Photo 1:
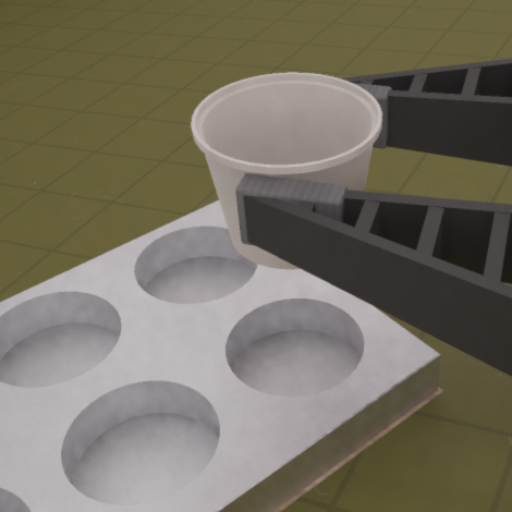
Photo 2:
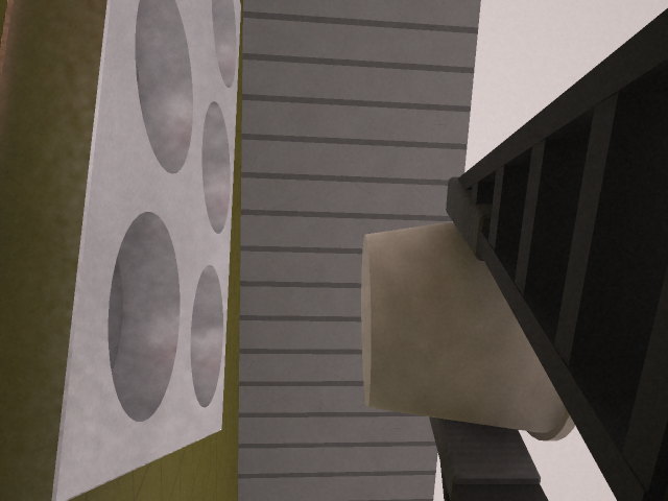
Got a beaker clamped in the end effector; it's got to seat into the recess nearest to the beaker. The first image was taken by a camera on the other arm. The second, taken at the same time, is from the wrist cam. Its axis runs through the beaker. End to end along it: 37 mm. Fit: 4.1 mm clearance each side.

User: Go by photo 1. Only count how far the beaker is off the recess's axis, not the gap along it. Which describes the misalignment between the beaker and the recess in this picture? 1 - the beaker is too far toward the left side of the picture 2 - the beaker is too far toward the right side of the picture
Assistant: 2
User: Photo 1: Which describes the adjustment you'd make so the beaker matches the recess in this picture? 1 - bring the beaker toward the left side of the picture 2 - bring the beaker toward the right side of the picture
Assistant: 1
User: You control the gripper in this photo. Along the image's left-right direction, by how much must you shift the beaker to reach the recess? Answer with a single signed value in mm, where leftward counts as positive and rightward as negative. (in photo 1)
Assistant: +1.9 mm
